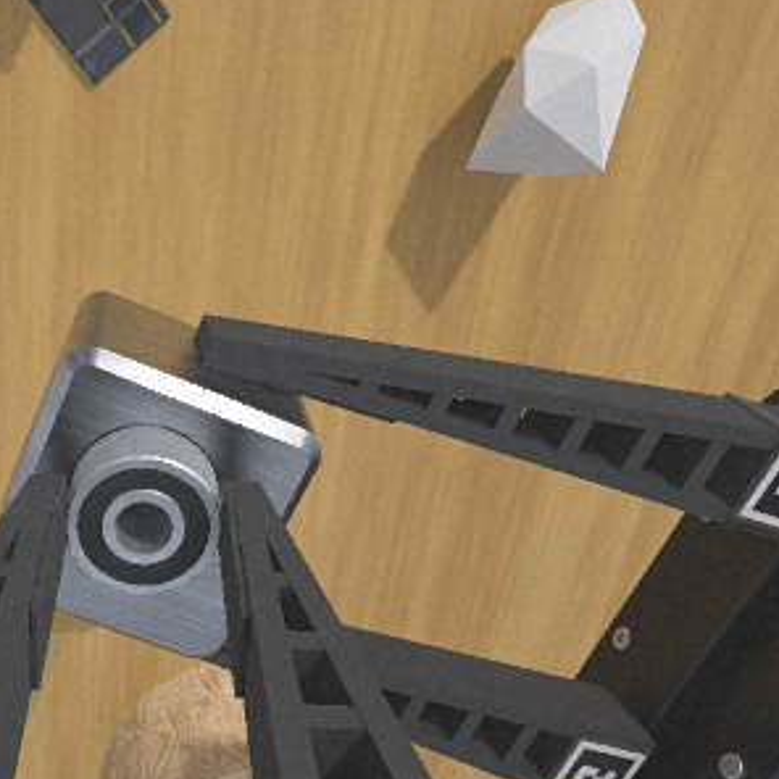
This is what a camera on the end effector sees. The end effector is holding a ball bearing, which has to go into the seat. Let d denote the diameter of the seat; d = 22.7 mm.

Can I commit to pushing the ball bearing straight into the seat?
Yes. It's lined up and straight, so guide it straight in.
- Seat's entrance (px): (144, 493)
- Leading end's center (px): (144, 494)
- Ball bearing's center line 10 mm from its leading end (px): (143, 526)
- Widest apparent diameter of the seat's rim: 151 px
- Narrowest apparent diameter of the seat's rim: 135 px
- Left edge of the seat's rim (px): (68, 490)
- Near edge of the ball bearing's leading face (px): (146, 426)
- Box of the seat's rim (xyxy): [68, 423, 220, 559]
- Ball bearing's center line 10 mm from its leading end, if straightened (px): (143, 526)
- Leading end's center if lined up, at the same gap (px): (144, 495)
